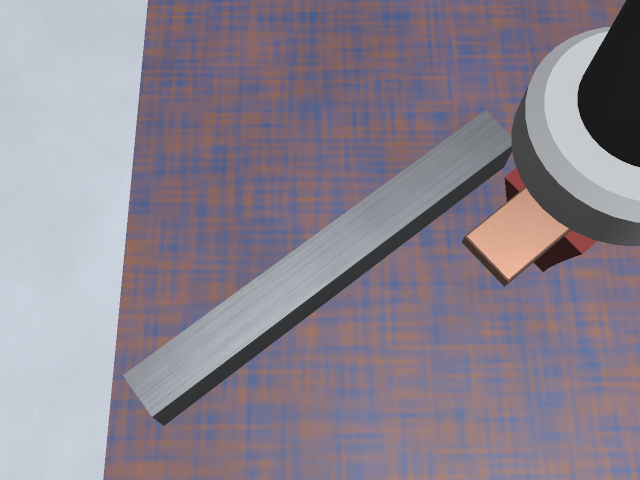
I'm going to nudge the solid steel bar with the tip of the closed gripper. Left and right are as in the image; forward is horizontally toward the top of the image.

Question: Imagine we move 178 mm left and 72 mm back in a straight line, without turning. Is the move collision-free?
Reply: No.
